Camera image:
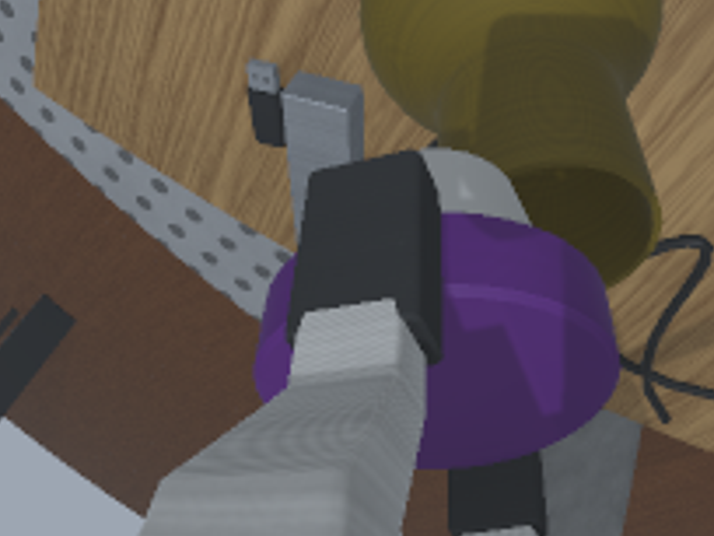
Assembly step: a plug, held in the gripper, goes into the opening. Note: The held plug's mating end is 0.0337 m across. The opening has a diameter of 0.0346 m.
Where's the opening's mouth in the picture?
(552, 240)

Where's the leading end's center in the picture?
(434, 209)

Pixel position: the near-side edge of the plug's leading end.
(424, 149)

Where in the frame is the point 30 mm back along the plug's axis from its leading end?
(437, 369)

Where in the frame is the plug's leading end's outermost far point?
(443, 260)

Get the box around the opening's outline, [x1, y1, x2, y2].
[449, 166, 653, 301]

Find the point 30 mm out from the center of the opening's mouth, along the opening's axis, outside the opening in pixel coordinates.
(576, 394)

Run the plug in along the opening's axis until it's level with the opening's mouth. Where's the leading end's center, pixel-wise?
(434, 208)

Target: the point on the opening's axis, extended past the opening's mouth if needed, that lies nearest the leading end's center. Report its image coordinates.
(552, 241)

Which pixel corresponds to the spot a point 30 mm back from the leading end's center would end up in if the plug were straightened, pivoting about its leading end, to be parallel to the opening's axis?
(437, 369)

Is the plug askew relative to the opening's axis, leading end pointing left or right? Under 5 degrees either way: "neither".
neither

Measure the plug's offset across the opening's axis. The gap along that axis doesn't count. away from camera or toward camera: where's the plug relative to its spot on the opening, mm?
toward camera, 10.9 mm
